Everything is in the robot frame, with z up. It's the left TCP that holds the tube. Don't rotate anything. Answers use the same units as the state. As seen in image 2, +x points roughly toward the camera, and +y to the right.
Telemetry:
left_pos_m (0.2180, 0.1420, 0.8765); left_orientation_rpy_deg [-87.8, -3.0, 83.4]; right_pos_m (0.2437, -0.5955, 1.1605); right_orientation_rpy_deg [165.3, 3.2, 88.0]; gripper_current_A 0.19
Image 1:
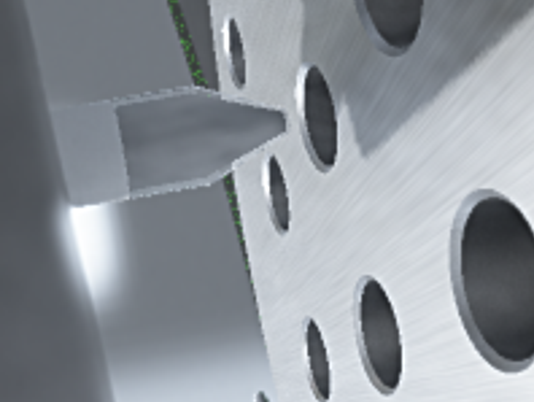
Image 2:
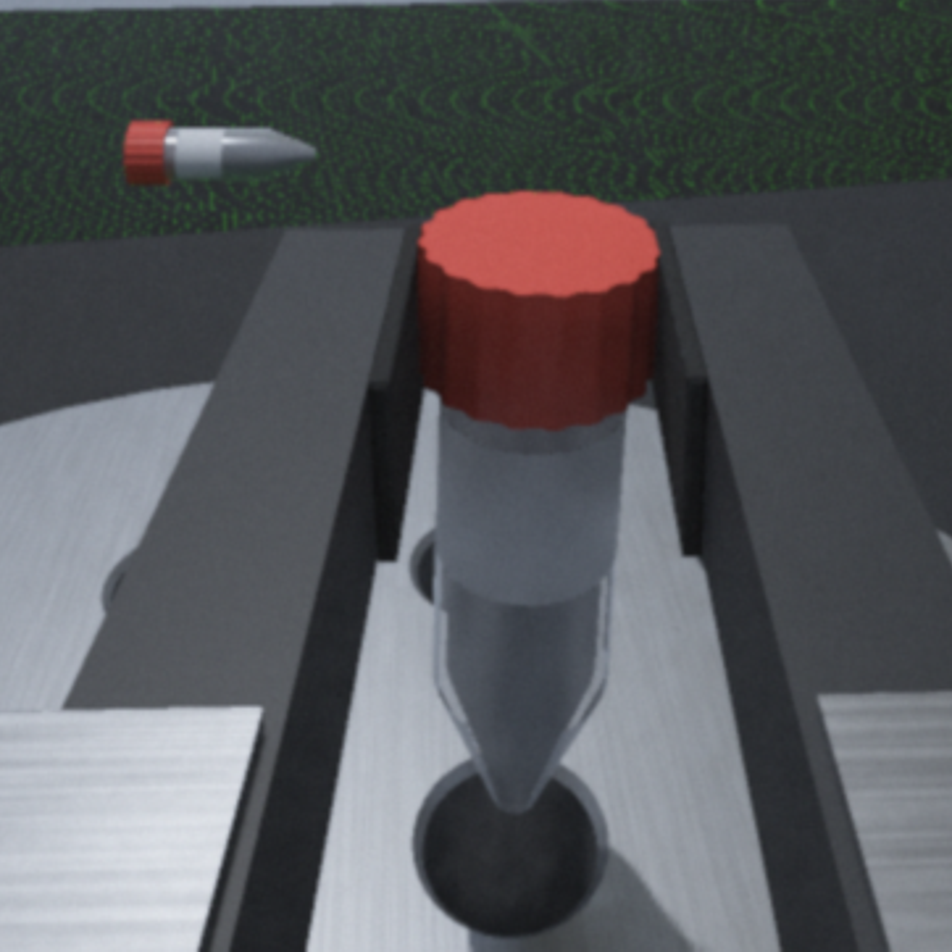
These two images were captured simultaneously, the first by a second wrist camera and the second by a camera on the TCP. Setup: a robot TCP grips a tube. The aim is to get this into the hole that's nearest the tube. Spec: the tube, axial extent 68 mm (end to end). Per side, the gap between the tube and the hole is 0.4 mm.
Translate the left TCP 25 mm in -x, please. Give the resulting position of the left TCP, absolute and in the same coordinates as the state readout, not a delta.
(0.1930, 0.1420, 0.8765)
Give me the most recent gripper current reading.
0.19 A
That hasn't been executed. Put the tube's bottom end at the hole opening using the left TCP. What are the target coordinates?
(0.2177, 0.1419, 0.8702)
